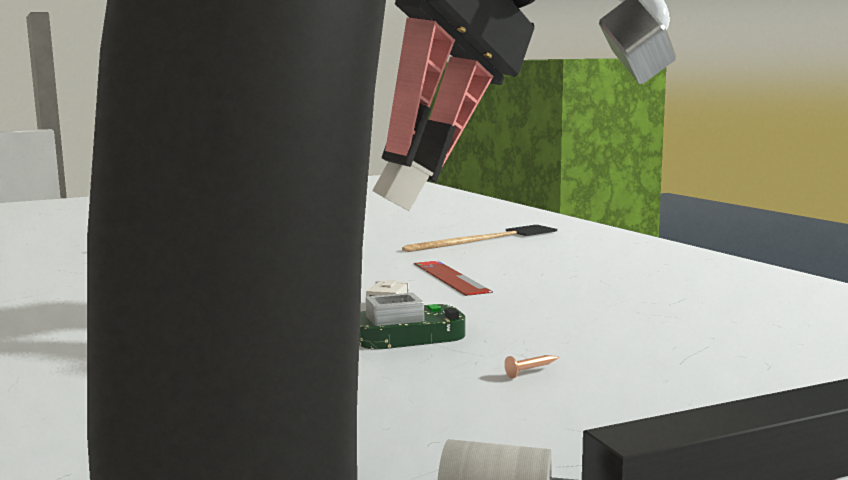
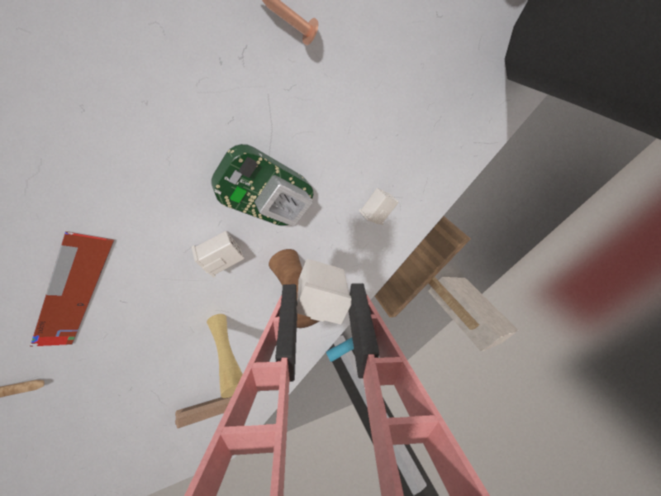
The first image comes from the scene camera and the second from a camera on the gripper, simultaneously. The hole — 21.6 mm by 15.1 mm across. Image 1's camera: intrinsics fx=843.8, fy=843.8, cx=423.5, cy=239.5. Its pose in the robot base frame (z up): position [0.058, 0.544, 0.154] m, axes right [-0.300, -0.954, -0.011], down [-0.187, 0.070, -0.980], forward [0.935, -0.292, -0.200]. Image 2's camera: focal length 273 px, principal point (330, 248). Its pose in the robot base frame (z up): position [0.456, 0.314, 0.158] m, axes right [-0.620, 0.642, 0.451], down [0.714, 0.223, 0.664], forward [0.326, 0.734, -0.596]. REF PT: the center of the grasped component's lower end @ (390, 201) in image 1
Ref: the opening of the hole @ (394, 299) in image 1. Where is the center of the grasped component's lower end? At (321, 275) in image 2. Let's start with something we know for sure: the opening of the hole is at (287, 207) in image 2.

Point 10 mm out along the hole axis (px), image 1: (394, 282)
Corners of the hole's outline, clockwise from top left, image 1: (373, 297), (408, 294), (416, 300), (379, 304)
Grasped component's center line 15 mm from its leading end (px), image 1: (403, 178)
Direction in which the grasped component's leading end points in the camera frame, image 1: [-0.49, 0.87, 0.04]
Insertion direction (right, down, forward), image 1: [0.01, 0.98, 0.20]
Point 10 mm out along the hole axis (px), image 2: (293, 216)
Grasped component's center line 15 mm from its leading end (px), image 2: (322, 291)
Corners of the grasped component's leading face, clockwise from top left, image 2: (306, 258), (344, 269), (334, 291), (298, 280)
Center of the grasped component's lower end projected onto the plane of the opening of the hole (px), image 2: (283, 212)
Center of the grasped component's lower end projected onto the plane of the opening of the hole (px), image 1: (392, 297)
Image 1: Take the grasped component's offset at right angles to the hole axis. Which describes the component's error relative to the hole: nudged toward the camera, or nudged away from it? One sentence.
It's nudged away from the camera.
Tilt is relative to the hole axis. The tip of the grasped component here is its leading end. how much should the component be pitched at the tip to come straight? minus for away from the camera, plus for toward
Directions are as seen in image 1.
-7.5°
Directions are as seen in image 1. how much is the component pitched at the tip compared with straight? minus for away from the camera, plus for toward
+7.5°
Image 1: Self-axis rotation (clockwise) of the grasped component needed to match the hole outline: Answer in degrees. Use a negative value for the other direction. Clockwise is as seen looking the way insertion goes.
17.2
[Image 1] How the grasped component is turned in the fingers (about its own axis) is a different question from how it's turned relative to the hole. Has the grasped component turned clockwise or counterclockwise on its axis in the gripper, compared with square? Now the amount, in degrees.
19.4° clockwise
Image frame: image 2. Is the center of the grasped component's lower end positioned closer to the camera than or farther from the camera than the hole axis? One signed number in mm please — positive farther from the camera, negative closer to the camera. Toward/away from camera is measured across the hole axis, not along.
2.0
